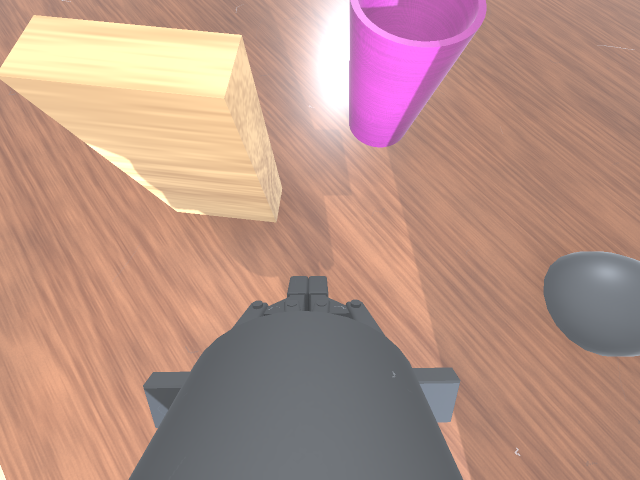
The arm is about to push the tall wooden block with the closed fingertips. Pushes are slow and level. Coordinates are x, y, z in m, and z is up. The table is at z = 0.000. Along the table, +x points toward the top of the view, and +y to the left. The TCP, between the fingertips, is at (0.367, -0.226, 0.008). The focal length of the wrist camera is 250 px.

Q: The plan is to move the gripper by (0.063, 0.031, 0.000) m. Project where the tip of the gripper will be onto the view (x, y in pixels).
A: (262, 193)

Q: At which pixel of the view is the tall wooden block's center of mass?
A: (197, 155)

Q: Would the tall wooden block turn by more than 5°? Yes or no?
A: Yes
